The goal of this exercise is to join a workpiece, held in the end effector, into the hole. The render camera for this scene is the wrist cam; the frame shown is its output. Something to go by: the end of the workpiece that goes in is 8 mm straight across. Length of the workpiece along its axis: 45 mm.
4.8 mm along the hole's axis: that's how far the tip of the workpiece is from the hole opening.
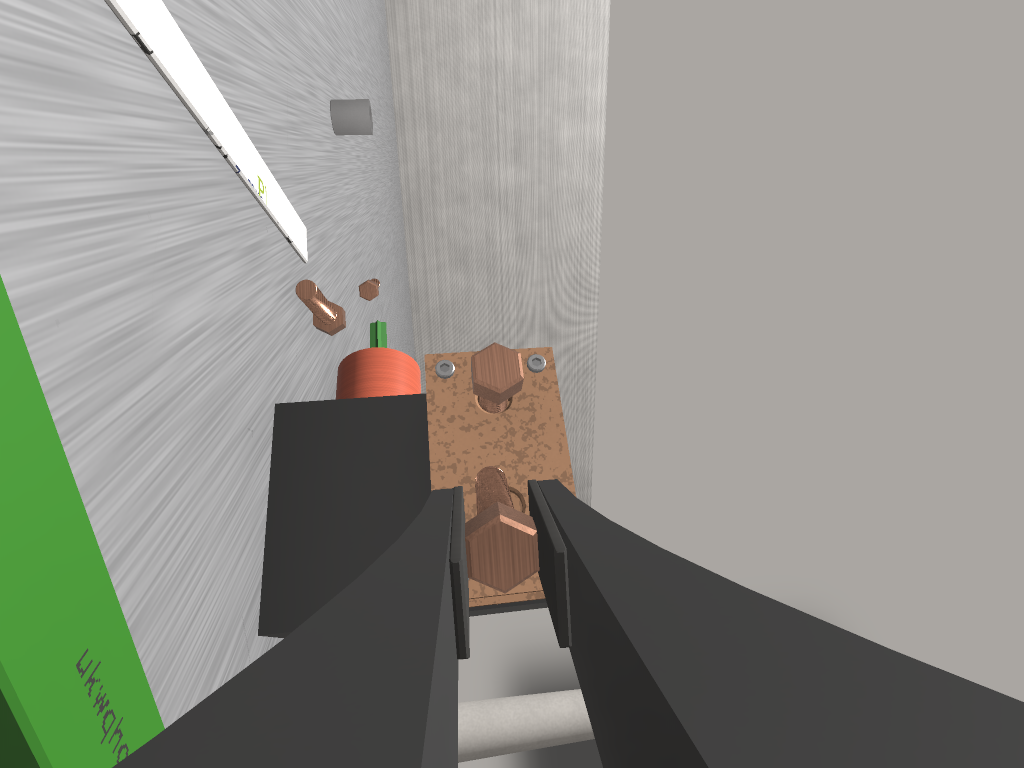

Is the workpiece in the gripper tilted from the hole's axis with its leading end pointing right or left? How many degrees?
left, 1°
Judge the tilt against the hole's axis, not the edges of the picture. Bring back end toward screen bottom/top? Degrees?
Toward screen top, 32°
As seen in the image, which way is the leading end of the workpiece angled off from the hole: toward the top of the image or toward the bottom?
top
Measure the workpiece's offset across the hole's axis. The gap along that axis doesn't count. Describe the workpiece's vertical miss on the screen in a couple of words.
Too far up
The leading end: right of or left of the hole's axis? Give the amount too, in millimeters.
left, 4.1 mm
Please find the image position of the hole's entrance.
(505, 505)
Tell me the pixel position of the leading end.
(490, 480)
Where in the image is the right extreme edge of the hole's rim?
(523, 506)
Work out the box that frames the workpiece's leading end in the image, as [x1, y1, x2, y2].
[475, 465, 505, 495]
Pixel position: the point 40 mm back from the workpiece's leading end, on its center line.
(500, 544)
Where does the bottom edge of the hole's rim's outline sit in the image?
(505, 523)
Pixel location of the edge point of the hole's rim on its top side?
(505, 488)
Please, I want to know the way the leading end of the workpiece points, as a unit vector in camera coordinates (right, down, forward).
[-0.09, -0.11, 0.99]
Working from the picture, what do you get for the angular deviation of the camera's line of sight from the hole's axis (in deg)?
14°
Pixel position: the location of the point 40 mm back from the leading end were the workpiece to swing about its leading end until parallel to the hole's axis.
(500, 421)
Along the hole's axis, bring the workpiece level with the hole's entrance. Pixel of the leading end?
(489, 485)
